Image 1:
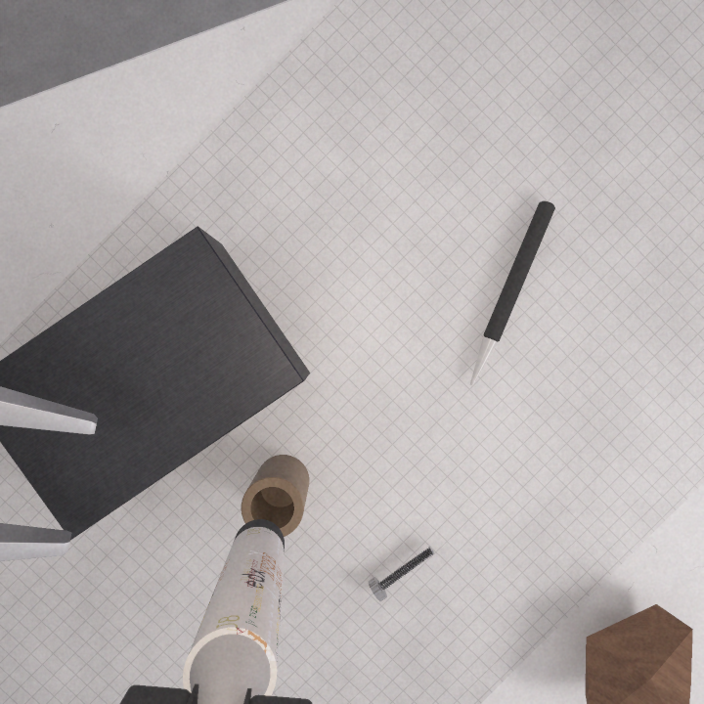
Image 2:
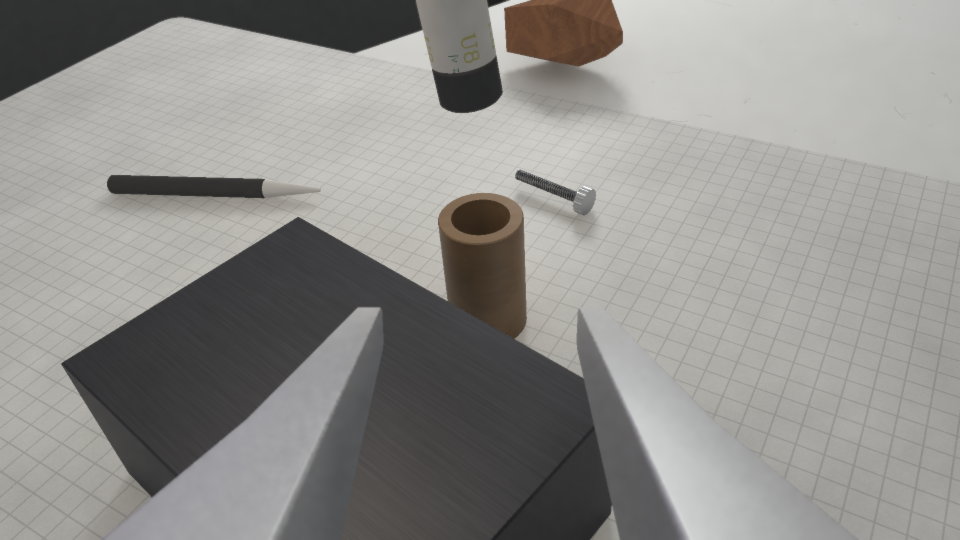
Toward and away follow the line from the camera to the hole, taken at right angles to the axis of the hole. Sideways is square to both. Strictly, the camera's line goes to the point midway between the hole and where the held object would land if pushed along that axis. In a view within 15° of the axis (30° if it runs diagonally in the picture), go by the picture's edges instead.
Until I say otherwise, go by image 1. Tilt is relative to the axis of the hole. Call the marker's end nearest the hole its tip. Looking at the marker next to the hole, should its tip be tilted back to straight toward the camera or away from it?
Its tip should be tilted back toward the camera.
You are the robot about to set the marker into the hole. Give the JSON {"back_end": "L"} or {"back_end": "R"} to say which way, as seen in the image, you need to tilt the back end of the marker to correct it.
{"back_end": "L"}
